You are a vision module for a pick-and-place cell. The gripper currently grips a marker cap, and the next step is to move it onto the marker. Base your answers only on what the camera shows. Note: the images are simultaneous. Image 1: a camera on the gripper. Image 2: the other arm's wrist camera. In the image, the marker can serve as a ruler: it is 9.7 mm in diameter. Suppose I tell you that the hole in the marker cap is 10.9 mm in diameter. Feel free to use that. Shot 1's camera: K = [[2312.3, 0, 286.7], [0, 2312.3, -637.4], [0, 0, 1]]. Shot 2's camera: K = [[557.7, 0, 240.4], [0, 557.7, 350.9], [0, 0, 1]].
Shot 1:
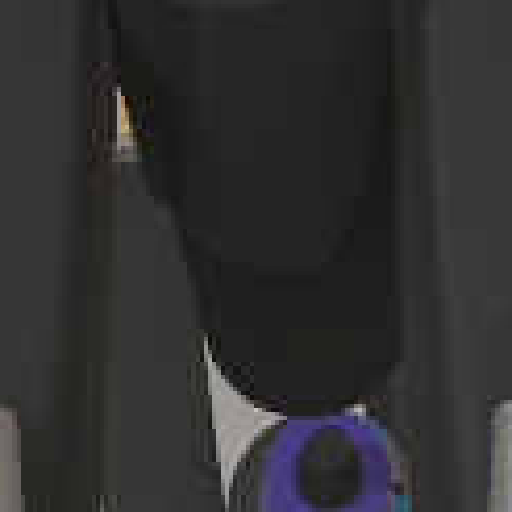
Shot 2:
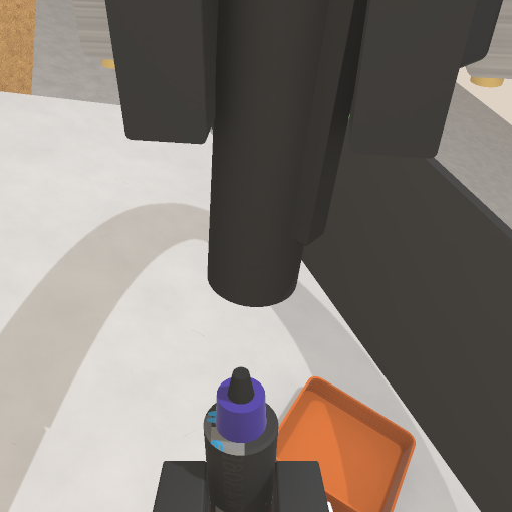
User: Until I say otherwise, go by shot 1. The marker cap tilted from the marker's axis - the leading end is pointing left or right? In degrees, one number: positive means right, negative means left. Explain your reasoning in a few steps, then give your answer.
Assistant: Leading end at (307, 309)
30 mm back along its center line: (271, 93)
If it were straight, that would be at (316, 90)
The difference has a component of 44.2 px left
At about 19.54 px/mm, that's 44.2 / 19.54 = 2.3 mm
Its back end leans asin(2.3 / 30) = 4° that way, so its leading end points right
Final answer: 4

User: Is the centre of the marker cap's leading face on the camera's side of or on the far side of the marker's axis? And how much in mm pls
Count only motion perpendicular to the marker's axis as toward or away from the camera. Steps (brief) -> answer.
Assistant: Shot 1: leading end at (307, 309), marker at (329, 447)
Shot 2: leading end at (252, 278), marker at (240, 373)
Let g be the gap along the axis, d the offset away from shot 1's camera, and s the offset to the right in shot 1
s ≈ -1.9 mm
In shot 1 it looks 7.5 mm out along the axis: 0.3 g + 0.95 d + 0.02 s = 7.5
In shot 2 it looks 13.5 mm out along the axis: 0.67 g - 0.72 d + 0.16 s = 13.5
Solving: g = 21.7 mm, d = 1.1 mm
Final answer: far side, 1.1 mm

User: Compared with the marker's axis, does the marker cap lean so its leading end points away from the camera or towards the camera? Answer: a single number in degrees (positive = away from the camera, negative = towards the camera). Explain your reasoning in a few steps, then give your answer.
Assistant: Leading end at (307, 309)
30 mm back along its center line: (271, 93)
If it were straight, that would be at (316, 90)
The difference has a component of 5.0 px towards the camera
At about 18.56 px/mm, that's 5.0 / 18.56 = 0.3 mm
Its back end leans asin(0.3 / 30) = 1° that way, so its leading end points away from the camera
Final answer: 1
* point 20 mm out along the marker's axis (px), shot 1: (336, 339)
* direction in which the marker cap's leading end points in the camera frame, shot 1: [0.07, 0.67, 0.74]
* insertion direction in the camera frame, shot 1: [-0.01, 0.68, 0.74]
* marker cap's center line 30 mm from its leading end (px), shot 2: (277, 52)
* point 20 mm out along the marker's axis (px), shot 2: (240, 281)
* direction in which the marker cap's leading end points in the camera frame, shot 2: [-0.08, 0.70, 0.71]
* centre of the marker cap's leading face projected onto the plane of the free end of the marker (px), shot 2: (250, 379)
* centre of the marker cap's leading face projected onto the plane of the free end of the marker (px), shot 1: (303, 428)
